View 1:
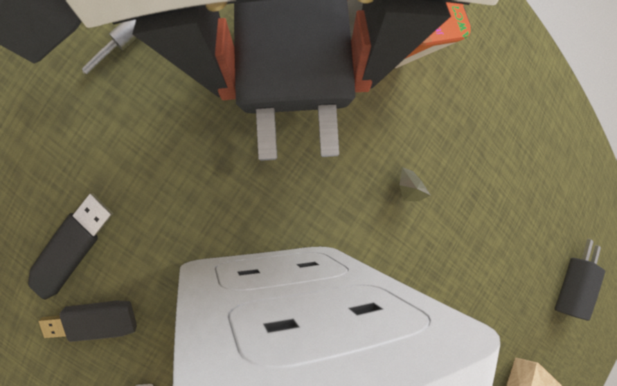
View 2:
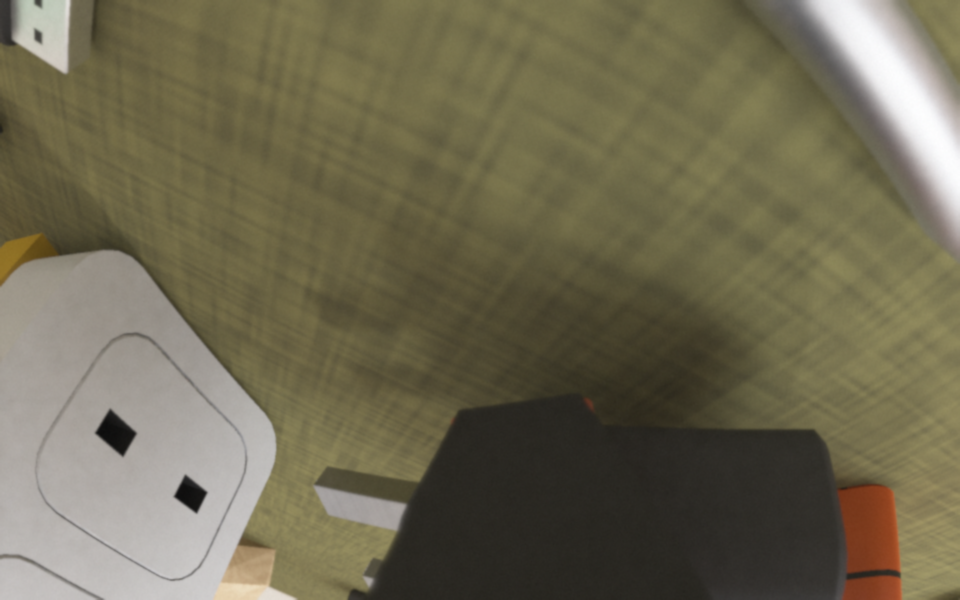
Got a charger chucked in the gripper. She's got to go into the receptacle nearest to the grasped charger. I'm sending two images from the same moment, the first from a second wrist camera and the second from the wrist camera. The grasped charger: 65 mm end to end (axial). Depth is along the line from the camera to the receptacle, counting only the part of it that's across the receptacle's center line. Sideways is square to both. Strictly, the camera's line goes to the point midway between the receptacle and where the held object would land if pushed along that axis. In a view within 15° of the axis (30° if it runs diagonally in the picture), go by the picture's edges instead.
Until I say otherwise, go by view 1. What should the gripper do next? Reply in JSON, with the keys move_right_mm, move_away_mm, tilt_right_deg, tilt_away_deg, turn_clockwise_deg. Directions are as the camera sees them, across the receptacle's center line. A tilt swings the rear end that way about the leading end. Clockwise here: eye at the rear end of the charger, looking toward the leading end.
{"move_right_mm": -9.4, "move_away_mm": -3.6, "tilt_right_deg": 1, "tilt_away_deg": 0, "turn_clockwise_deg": -18}
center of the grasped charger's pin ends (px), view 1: (299, 158)
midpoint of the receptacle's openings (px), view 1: (278, 268)
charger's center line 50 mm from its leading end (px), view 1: (291, 25)
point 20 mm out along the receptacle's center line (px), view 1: (275, 213)
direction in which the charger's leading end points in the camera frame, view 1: [0.06, 0.99, 0.09]
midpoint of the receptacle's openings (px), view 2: (155, 466)
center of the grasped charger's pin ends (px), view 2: (349, 537)
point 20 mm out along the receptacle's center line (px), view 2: (225, 490)
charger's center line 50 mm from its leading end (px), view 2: (686, 588)
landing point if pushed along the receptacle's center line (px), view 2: (190, 488)
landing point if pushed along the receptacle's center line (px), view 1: (304, 264)
